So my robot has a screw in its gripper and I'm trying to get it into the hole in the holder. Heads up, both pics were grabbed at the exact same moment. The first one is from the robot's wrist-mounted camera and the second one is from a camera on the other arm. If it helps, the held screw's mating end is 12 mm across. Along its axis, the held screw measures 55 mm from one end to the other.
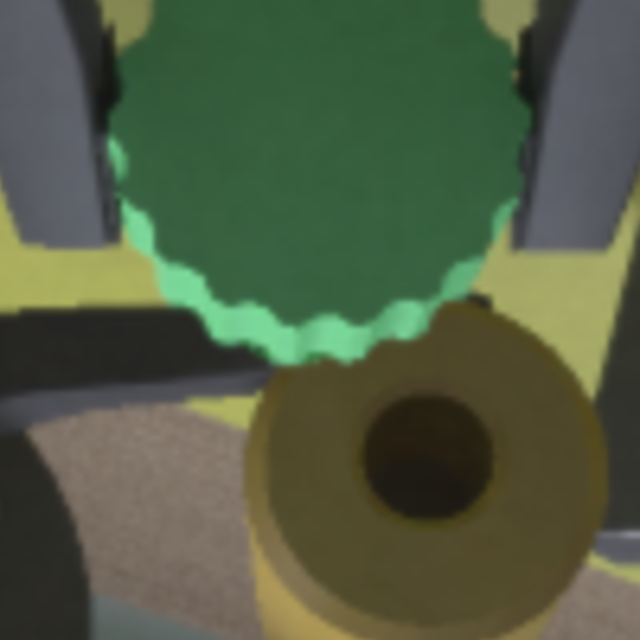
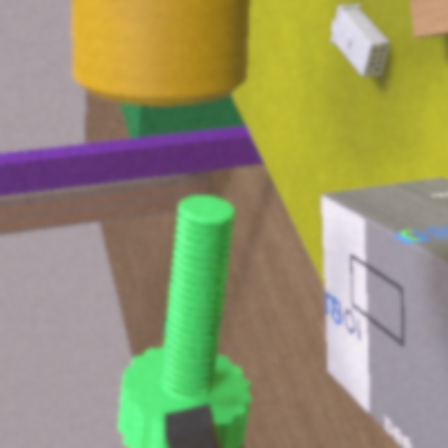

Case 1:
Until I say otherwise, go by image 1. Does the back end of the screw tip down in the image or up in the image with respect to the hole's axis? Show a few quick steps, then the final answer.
Tip at (293,303)
50 mm back along its center line: (317,143)
If it were straight, that would be at (288,88)
The difference has a component of 53.2 px down in the image
At about 13.38 px/mm, that's 53.2 / 13.38 = 4.0 mm
Its back end leans asin(4.0 / 50) = 5° that way, so its tip points up in the image
So: down

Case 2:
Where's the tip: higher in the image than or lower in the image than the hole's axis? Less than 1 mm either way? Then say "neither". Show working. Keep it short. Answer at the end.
Tip at (293,303), hole at (429,453)
Gap along the axis ≈ 22.6 mm
Pushed straight in, it lands at (294,370)
Its miss has a component of 83.1 px up in the image
Scale that way ≈ 9.55 px/mm
Offset = 83.1 / 9.55 = 8.7 mm
So: higher

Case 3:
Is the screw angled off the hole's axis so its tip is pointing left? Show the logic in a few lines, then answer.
Tip at (293,303)
50 mm back along its center line: (317,143)
If it were straight, that would be at (288,88)
The difference has a component of 28.5 px right
At about 14.23 px/mm, that's 28.5 / 14.23 = 2.0 mm
Its back end leans asin(2.0 / 50) = 2° that way, so its tip points left
So: yes

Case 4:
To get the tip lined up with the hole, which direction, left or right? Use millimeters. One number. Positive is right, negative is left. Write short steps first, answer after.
Tip at (293,303), hole at (429,453)
Gap along the axis ≈ 22.6 mm
Pushed straight in, it lands at (294,370)
Its miss has a component of 134.1 px left
Scale that way ≈ 9.86 px/mm
Offset = 134.1 / 9.86 = 13.6 mm
So: 13.6
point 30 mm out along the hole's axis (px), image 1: (446,373)
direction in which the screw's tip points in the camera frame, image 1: [-0.05, 0.13, 0.99]
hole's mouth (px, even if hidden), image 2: (166,84)
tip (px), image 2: (207,207)
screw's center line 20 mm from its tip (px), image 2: (197,292)
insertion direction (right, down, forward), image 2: [0.01, -0.97, -0.26]
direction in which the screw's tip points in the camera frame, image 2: [0.09, -0.95, -0.29]
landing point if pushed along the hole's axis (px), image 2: (209,101)

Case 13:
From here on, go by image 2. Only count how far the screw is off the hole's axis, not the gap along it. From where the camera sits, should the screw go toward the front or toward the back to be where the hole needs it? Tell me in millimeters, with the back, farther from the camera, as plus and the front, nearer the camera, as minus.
+13.4 mm
